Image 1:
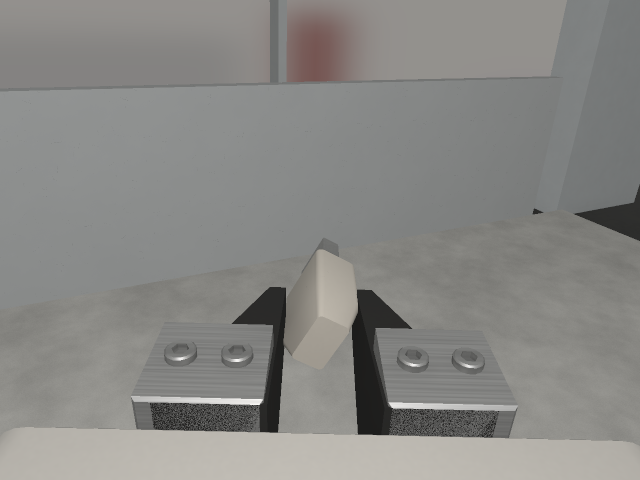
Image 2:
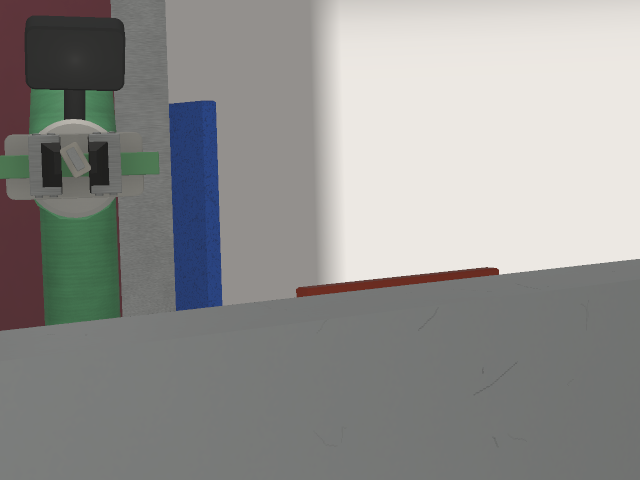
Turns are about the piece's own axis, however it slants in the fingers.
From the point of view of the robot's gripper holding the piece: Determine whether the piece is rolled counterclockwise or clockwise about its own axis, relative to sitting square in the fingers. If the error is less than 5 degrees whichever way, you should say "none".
Clockwise

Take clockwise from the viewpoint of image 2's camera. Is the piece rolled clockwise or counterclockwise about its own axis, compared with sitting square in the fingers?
Counterclockwise

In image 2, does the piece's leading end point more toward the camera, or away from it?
Toward

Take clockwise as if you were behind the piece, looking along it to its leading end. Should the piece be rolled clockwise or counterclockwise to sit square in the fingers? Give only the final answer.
Counterclockwise

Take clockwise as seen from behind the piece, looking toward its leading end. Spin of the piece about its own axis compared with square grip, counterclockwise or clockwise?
Clockwise
